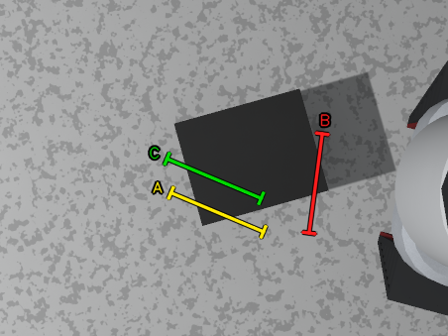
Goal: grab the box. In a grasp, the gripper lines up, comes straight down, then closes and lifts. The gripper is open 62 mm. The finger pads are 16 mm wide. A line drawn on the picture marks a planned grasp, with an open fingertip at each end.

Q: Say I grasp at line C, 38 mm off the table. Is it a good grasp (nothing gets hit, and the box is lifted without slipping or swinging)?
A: No
